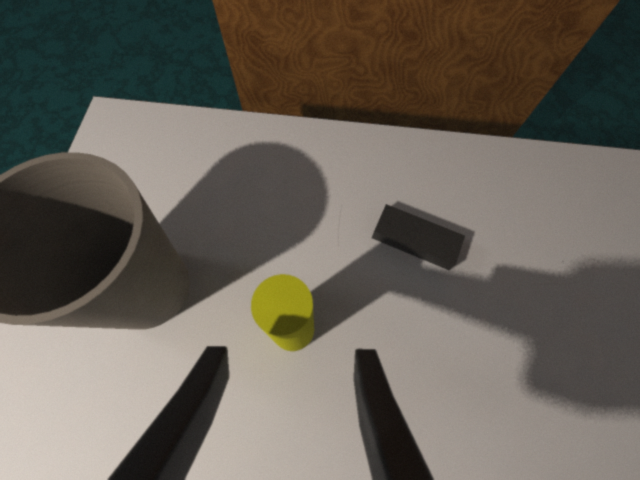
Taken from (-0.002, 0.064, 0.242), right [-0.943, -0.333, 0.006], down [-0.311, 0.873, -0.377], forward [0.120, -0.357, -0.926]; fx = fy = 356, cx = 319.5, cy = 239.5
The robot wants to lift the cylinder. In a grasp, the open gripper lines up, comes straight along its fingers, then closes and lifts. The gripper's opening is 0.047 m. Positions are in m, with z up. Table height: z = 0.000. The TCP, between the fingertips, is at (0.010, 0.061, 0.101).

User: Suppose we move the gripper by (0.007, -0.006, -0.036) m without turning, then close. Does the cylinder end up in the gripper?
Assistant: No.
